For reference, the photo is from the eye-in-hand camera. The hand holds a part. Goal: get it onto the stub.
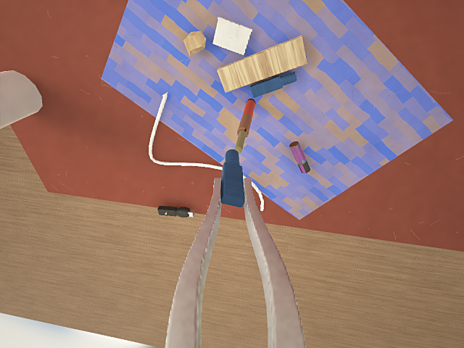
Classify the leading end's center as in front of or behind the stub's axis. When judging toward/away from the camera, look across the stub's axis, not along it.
In front

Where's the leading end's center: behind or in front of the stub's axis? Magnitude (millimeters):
In front, 2.1 mm

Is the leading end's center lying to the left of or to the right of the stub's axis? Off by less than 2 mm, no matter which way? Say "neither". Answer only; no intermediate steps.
Left

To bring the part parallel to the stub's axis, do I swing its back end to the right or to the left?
Left
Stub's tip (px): (237, 151)
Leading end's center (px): (232, 155)
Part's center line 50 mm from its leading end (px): (232, 195)
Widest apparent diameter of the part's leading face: 14 px
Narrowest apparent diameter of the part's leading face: 12 px
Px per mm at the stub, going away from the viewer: 1.0
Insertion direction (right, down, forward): [0.16, -0.56, 0.81]
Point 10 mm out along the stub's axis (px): (236, 156)
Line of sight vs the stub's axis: 31°
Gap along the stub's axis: 12.1 mm
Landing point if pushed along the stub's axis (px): (234, 148)
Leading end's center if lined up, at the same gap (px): (236, 158)
